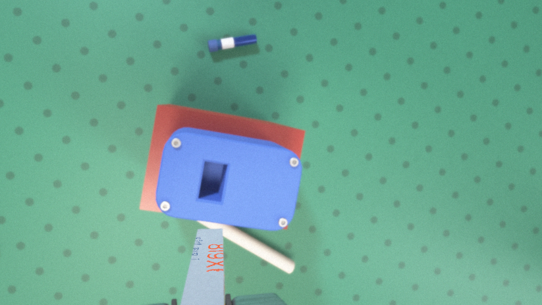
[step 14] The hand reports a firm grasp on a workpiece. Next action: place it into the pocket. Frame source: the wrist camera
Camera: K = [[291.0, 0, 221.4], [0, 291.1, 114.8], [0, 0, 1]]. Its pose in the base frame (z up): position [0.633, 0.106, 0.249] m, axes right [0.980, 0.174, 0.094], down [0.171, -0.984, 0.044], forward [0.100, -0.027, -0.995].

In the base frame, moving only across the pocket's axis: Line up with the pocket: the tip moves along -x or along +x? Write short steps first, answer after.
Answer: Move right ≈ 4.9 mm, along [0.94, 0.33, 0.00]
Move to the far side ≈ -4.3 mm, along [0.33, -0.94, 0.00]
x: 4.9 × 0.94 + -4.3 × 0.33 = 3.2 mm
=> +x

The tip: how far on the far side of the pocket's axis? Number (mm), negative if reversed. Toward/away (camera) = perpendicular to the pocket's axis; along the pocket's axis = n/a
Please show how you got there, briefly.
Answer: Tip at [211, 252], pocket at [213, 182]
Gap along the axis ≈ 55.5 mm
Pushed straight in, it lands at [204, 192]
Its miss has a component of 8.8 px to the far side
Scale that way ≈ 2.07 px/mm
Offset = 8.8 / 2.07 = 4.3 mm
=> 4.3

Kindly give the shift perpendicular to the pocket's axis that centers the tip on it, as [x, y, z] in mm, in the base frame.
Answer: [3.2, 5.7, 0.0]

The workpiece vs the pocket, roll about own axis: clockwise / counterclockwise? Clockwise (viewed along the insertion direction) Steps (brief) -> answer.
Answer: Across its tip, its midline runs from [201, 253] to [220, 252]
Matched to the pocket, that would run from [201, 251] to [220, 254]
So it's rolled about 12° counterclockwise
=> Counterclockwise

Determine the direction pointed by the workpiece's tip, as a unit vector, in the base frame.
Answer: [0.11, -0.07, -0.99]

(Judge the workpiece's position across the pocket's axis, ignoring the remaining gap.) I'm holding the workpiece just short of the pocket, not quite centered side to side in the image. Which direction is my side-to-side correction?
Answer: Rightward.

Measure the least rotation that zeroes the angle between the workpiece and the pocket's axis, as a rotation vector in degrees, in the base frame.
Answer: [4, 6, 0]

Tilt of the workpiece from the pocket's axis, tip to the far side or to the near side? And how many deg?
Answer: 6° to the far side

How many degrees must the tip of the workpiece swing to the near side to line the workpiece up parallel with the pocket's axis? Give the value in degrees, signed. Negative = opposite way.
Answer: 6

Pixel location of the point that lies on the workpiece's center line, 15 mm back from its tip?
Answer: [209, 280]

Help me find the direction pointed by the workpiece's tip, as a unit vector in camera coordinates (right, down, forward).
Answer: [0.00, 0.04, 1.00]

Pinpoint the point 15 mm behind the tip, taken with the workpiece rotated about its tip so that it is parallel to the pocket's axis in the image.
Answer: [214, 285]

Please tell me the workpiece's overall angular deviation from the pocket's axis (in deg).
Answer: 7
